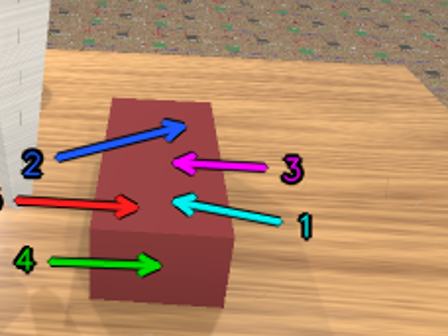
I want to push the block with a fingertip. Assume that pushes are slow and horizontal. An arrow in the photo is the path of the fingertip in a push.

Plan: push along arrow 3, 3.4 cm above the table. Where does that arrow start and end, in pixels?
From (263, 167) to (177, 162)

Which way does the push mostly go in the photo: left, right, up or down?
left

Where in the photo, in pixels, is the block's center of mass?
(159, 186)

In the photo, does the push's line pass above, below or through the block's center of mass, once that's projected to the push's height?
Through it

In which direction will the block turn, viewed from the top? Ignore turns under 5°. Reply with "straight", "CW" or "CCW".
straight
